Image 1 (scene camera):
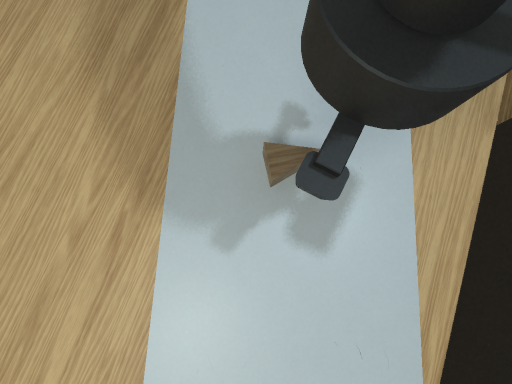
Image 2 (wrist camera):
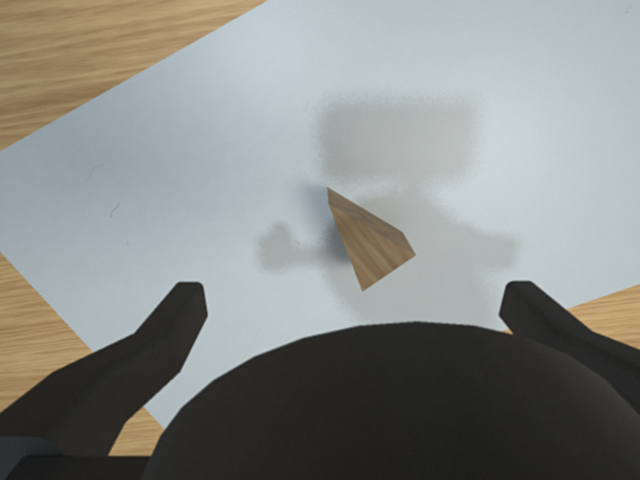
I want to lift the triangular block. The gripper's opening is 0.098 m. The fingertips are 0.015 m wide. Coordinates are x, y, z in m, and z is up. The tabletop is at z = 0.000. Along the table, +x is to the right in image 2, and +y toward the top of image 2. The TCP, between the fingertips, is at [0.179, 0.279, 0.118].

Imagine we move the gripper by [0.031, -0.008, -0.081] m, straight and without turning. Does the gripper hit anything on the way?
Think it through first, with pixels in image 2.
Path of the gripper's tip: [354, 300] to [396, 229]
Height above the table: 0.118 m to 0.037 m
Nothing is in the way.
Answer: No.

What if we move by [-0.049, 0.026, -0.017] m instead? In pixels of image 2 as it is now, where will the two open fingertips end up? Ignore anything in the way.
[67, 211] and [352, 210]

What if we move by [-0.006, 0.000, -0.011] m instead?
[197, 284] and [469, 283]
